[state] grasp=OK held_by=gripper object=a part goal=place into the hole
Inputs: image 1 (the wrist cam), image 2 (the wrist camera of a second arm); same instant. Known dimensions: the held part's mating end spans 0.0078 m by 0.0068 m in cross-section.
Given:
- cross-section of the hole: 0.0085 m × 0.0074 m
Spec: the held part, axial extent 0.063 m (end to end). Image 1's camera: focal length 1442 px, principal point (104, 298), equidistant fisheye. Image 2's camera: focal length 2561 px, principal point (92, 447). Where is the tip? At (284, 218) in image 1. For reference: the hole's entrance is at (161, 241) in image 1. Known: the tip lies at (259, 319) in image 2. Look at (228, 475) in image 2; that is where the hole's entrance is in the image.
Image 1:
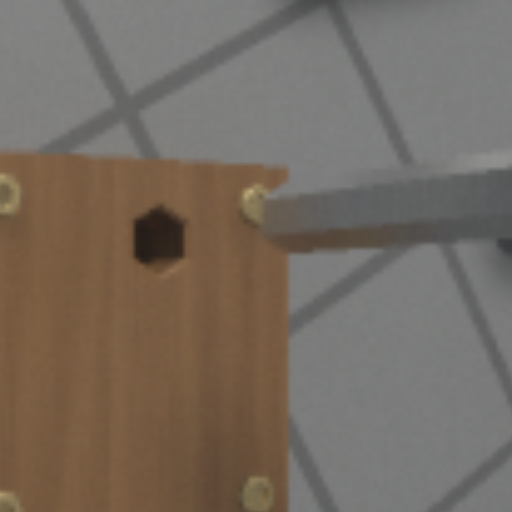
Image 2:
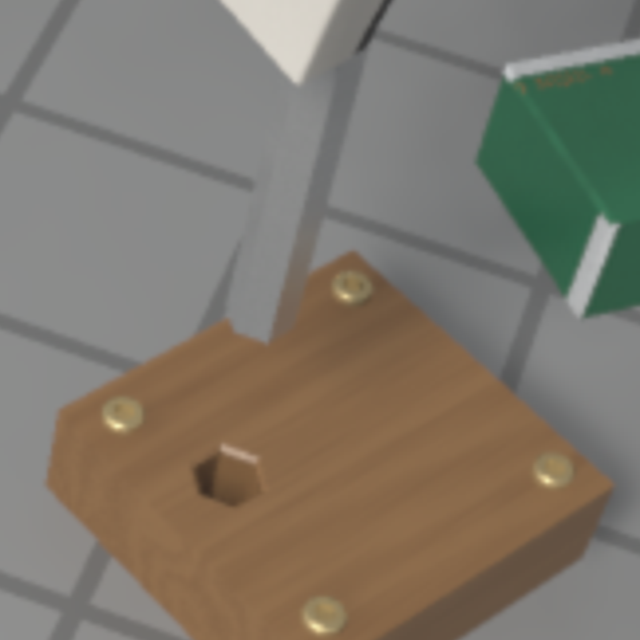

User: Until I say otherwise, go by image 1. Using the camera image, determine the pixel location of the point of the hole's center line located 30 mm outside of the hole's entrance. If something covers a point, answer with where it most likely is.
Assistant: (291, 228)

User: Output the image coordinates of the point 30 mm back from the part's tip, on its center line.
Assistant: (459, 199)

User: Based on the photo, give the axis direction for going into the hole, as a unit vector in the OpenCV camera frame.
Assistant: [-0.44, 0.01, 0.90]

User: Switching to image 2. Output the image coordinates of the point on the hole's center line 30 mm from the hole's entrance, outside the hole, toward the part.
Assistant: (272, 304)

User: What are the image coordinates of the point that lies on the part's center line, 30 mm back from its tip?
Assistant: (309, 120)

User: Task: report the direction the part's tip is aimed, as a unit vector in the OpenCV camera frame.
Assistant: [-0.12, 0.63, 0.77]

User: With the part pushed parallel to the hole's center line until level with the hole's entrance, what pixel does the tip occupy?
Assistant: (219, 478)

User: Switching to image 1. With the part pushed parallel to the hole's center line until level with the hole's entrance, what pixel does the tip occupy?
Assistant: (163, 231)

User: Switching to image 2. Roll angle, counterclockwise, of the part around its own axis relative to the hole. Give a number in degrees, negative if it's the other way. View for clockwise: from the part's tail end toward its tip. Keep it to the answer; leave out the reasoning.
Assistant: 1.5

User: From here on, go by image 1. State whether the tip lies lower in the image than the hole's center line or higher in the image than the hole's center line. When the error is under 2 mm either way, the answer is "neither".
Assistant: neither

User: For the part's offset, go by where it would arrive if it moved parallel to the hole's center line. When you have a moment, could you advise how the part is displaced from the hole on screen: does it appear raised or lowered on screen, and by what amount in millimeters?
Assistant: Raised, 1.2 mm

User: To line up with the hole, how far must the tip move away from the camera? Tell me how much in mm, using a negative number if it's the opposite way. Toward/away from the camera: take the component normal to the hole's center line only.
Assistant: -0.5
